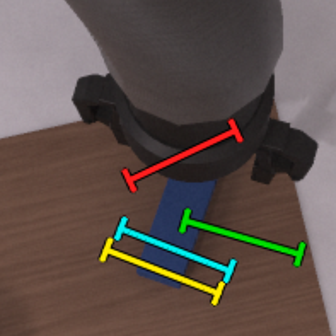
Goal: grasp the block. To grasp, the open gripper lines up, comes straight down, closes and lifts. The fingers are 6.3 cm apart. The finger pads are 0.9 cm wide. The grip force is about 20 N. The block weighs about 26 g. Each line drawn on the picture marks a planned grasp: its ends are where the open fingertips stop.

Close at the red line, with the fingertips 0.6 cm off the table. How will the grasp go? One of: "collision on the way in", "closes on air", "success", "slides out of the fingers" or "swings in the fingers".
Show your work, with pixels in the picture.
Open fingertips: (129, 180) and (235, 130)
Way in: clear.
The fingers overlap it by 1.1 cm from their tips.
They meet a corner or a slope.
That's too steep for friction to hold.
Answer: slides out of the fingers
